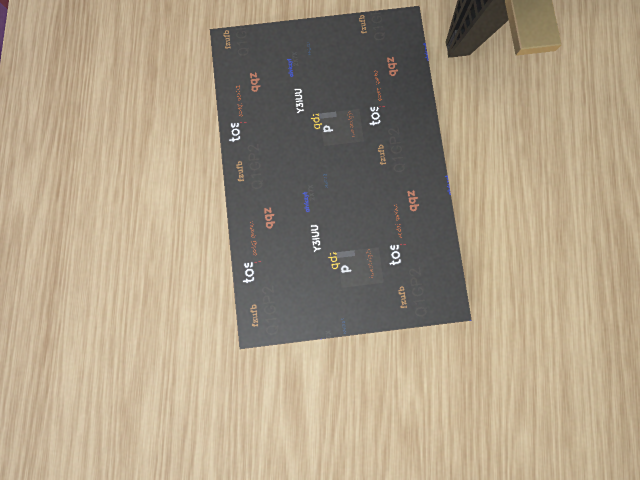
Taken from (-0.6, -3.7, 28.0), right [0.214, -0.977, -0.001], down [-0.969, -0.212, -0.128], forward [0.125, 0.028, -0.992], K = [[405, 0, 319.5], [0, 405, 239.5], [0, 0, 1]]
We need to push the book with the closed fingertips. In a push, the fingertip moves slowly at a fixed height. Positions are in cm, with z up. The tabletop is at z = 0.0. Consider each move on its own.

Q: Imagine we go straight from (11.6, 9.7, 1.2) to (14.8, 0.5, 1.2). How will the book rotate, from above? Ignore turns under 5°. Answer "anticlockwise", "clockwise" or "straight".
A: clockwise

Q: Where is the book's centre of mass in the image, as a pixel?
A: (333, 173)

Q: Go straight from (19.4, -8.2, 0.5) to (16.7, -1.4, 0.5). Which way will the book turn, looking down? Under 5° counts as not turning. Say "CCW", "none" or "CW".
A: CCW

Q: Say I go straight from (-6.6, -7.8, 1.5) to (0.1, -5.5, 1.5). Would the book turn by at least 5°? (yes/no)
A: no

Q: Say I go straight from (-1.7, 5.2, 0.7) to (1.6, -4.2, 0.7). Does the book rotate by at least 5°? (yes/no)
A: yes

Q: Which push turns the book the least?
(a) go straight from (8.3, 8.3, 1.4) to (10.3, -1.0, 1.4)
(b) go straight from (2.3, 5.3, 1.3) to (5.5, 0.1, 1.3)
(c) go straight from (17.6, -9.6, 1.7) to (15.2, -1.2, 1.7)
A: (b)

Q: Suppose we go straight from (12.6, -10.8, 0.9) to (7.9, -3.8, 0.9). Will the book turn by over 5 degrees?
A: No

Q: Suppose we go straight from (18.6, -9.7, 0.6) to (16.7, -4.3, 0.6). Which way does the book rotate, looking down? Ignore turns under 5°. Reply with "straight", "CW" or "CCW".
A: CCW

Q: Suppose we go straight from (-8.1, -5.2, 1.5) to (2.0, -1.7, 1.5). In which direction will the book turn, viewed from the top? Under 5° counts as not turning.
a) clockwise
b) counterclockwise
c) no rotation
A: a
